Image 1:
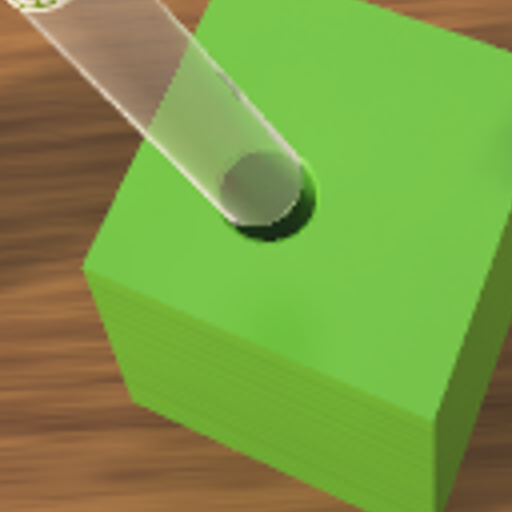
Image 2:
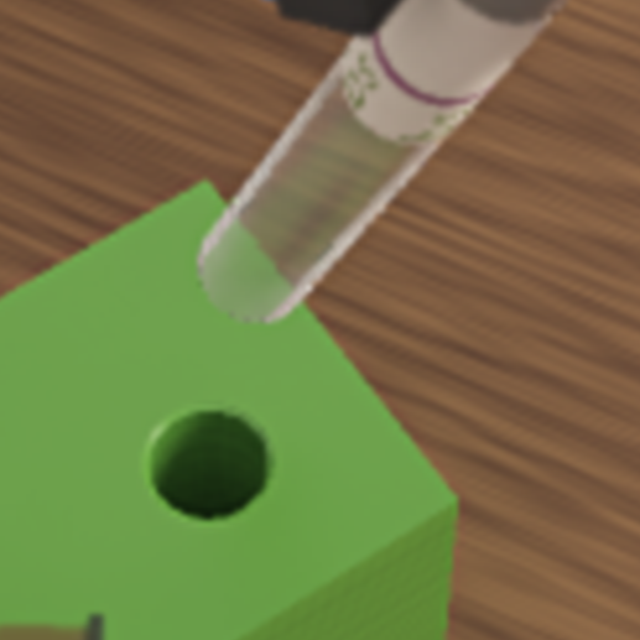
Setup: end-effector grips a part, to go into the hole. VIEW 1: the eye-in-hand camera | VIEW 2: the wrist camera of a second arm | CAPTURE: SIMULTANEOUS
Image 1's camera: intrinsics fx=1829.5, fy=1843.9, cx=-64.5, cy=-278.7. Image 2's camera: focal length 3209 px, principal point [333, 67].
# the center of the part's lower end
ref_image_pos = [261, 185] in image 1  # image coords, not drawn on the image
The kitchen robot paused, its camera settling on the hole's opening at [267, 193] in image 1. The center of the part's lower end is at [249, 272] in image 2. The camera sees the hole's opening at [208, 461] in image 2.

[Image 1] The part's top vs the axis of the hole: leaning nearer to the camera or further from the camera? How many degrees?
further, 4°
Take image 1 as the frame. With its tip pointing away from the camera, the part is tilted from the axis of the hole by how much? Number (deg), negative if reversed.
-4
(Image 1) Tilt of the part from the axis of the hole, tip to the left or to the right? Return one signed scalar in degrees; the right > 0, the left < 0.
+19
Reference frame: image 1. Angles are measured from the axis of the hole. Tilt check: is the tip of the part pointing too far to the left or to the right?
right
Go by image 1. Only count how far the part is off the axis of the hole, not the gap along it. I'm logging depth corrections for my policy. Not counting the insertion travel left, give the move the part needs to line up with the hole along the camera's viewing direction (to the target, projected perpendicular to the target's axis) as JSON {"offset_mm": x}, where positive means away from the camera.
{"offset_mm": 7.7}
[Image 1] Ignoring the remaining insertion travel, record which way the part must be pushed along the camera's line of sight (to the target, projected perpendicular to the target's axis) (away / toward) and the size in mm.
Away, 7.7 mm
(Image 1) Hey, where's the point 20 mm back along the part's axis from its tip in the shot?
[169, 88]
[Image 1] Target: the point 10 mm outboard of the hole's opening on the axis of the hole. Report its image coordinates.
[260, 151]
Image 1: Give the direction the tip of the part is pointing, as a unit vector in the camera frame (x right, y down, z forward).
[0.51, 0.58, 0.64]
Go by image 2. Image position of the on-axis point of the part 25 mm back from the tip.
[336, 166]
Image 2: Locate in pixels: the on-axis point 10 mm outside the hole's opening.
[205, 405]
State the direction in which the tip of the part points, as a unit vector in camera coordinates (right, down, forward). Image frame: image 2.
[-0.27, 0.36, 0.89]
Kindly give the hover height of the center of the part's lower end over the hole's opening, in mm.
19.4 mm
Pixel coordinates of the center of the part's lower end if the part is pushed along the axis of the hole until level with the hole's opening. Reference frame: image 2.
[252, 389]
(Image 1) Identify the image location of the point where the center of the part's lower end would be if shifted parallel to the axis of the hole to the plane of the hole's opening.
[274, 264]
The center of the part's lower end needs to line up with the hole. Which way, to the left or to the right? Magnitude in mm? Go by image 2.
left, 3.9 mm
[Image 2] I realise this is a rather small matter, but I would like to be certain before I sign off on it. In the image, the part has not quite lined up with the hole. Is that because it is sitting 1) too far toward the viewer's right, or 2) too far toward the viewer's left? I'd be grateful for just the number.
1
